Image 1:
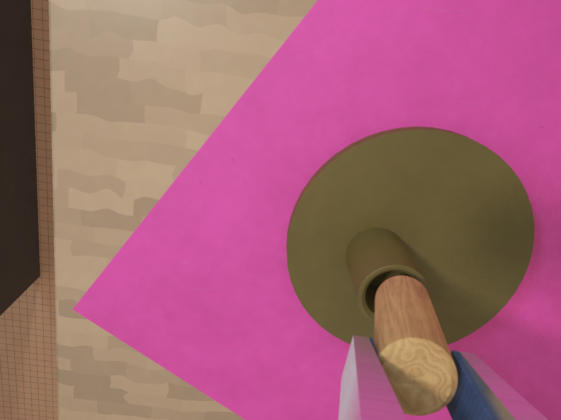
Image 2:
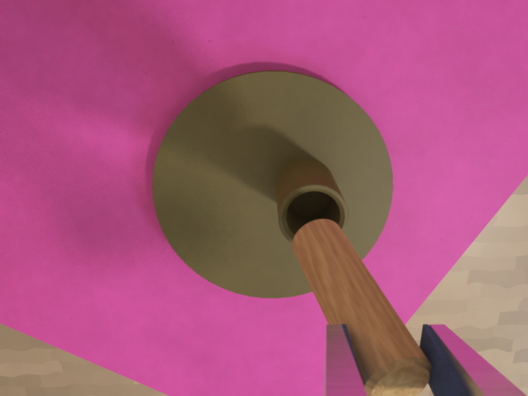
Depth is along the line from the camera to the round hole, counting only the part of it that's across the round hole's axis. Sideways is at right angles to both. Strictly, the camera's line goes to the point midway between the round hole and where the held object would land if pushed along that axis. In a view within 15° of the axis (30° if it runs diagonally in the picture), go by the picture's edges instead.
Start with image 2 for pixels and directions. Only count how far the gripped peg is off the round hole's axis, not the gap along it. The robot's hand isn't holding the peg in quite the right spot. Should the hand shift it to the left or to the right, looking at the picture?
It should shift it to the right.
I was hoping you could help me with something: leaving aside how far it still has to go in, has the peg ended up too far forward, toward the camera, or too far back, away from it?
back
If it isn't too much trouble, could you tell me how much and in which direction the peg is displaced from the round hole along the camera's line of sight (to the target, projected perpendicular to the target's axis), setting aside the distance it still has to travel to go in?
5.3 mm away from the camera
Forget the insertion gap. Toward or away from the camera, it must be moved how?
Toward the camera
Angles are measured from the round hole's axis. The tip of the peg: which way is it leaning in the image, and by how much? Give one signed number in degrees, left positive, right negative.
10°
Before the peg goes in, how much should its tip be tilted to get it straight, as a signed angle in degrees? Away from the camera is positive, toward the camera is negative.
+15°
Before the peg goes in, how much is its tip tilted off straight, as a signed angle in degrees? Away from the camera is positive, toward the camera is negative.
-15°
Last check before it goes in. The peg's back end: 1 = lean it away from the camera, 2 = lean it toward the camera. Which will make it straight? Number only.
2
